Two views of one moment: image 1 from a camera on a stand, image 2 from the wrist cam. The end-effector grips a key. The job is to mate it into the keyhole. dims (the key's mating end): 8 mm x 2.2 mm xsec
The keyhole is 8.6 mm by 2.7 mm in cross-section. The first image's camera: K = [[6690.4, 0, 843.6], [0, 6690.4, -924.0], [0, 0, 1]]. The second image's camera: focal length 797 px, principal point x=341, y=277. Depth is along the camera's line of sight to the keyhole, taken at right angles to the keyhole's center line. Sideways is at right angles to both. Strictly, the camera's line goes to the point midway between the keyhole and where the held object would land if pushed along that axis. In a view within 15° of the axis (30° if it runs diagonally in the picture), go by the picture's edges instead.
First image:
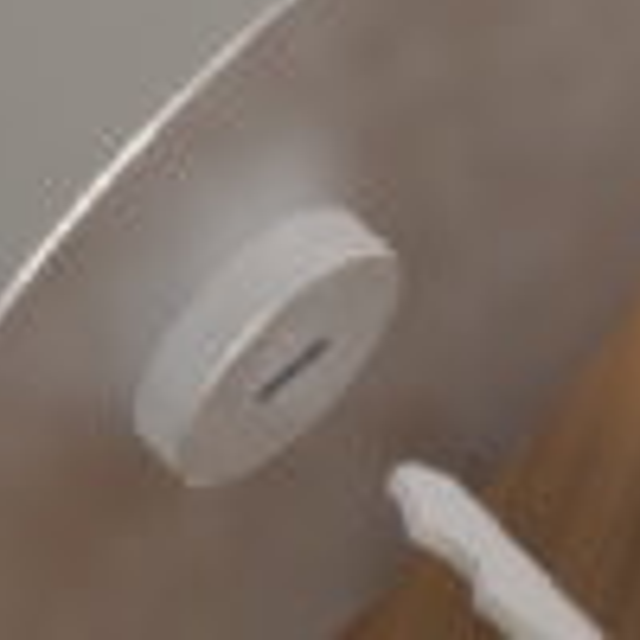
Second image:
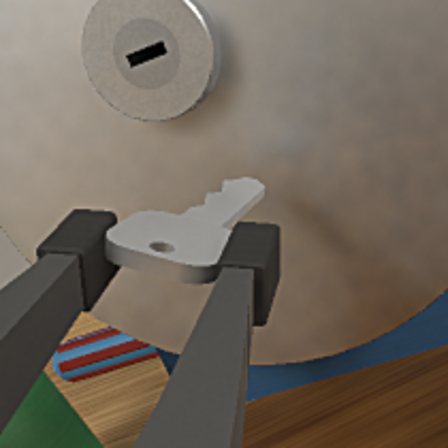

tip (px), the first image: x=399, y=474
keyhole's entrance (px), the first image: x=292, y=369
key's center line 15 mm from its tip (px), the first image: x=500, y=582
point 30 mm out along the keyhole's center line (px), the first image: x=519, y=586
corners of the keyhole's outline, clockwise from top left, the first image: x=257, y=392, x=326, y=333, x=327, y=347, x=257, y=406
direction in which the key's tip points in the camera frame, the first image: [-0.66, -0.58, 0.48]
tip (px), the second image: x=250, y=183
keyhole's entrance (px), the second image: x=146, y=54
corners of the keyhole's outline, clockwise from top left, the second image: x=125, y=55, x=162, y=40, x=168, y=53, x=131, y=67
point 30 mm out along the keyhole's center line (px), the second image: x=86, y=73
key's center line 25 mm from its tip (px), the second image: x=209, y=216
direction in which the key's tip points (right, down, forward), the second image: [0.19, -0.35, 0.92]
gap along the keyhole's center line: 2.8 mm
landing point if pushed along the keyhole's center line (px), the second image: x=253, y=179
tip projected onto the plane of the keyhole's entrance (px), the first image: x=379, y=455
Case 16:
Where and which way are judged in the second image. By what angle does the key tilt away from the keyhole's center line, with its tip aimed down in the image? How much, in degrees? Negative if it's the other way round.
1
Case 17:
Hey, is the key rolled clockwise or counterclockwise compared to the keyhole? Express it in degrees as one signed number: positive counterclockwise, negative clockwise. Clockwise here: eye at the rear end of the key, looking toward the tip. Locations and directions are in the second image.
-33
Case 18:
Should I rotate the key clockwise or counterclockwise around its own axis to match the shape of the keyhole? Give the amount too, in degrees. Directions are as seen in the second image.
33° counterclockwise
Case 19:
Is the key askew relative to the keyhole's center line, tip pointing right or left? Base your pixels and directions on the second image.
right
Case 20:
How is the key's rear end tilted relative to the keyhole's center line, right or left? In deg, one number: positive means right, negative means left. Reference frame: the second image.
-4
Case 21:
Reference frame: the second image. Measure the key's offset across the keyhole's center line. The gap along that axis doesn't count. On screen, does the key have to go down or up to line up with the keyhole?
Up
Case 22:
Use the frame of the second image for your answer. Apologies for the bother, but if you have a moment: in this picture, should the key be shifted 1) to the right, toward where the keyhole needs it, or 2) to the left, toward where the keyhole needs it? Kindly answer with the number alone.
2
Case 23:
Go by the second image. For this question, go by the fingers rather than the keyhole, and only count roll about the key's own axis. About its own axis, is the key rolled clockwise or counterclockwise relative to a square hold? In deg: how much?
9° clockwise
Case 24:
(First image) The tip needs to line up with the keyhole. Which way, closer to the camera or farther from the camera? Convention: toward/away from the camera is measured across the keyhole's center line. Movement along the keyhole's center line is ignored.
closer
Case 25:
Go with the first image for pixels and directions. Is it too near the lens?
No
